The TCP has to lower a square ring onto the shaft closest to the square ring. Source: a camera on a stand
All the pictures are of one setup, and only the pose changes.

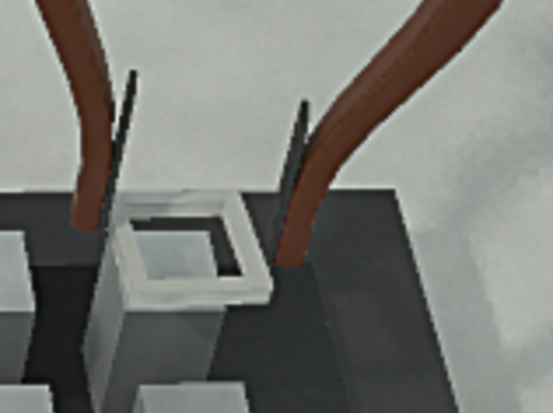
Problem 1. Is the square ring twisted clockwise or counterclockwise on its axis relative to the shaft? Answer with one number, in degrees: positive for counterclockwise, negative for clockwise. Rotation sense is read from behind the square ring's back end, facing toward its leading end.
3
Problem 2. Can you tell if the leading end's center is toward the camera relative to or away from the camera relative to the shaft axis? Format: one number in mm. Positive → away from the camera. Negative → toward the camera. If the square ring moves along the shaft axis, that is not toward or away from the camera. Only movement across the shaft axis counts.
-6
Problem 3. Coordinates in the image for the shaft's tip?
(166, 269)
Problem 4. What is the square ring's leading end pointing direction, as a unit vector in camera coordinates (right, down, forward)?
[-0.05, 0.80, 0.60]

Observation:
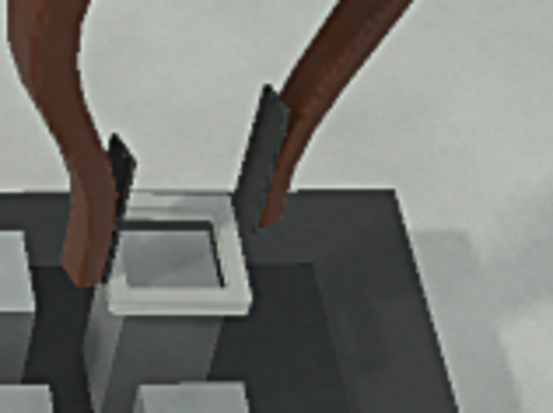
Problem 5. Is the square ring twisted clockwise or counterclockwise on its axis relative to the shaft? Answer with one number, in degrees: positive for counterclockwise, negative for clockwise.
-1
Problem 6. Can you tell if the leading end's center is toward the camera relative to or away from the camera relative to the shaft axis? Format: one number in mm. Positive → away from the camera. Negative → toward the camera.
0
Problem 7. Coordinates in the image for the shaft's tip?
(166, 269)
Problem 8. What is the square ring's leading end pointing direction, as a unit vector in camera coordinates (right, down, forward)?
[-0.03, 0.73, 0.69]
